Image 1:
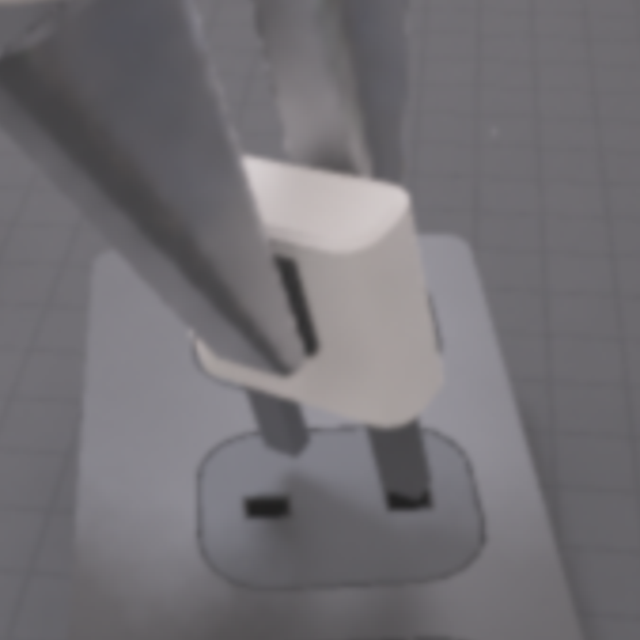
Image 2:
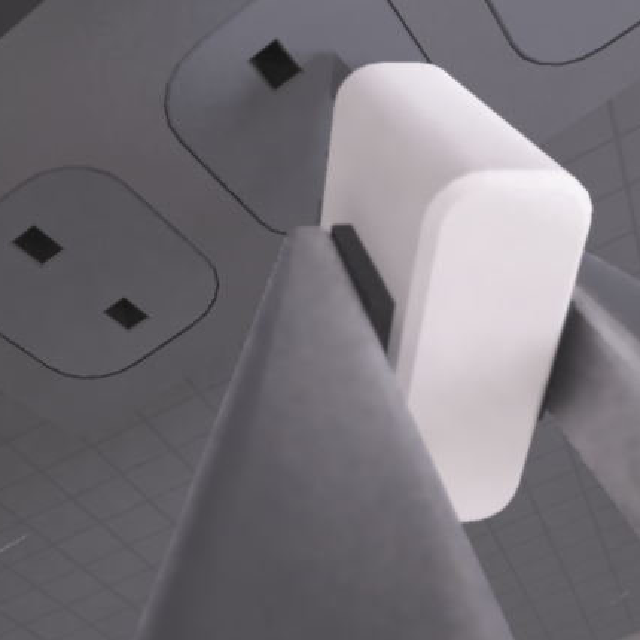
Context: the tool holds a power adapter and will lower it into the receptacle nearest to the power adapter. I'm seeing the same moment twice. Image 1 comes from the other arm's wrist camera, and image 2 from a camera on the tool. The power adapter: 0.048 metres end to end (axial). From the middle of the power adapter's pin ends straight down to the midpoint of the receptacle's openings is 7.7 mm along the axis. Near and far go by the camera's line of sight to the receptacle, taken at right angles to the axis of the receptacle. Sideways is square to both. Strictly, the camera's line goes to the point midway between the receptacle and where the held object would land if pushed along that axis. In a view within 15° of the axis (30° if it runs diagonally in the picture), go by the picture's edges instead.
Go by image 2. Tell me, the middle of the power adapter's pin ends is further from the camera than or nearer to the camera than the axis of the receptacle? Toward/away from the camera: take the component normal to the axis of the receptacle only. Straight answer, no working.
further
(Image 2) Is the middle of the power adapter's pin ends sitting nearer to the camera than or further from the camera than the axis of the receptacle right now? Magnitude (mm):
further, 1 mm
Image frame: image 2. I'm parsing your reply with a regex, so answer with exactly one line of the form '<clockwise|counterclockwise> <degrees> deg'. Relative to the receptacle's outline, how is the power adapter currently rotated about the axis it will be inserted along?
clockwise 40 deg
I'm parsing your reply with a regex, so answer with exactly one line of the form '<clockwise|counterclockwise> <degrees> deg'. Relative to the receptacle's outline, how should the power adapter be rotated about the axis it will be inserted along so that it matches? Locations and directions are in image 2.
counterclockwise 40 deg
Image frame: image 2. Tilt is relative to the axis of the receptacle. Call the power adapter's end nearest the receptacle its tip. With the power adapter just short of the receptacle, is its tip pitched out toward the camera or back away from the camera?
Back away from the camera
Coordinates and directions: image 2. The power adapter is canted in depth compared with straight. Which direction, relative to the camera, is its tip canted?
Away from the camera
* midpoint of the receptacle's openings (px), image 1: (338, 502)
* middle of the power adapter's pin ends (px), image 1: (346, 465)
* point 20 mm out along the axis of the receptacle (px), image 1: (341, 403)
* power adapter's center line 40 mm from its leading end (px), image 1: (282, 245)
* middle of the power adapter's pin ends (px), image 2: (337, 148)
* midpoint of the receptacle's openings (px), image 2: (314, 115)
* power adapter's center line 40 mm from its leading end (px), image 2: (444, 316)
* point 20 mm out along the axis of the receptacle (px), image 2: (369, 195)
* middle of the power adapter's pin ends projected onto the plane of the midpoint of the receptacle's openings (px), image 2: (318, 119)
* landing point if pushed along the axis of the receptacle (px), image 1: (345, 502)
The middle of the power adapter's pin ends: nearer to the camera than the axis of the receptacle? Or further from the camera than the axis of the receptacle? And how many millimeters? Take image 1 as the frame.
0 mm
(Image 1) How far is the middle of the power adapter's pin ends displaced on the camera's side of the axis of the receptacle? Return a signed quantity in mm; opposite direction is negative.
0
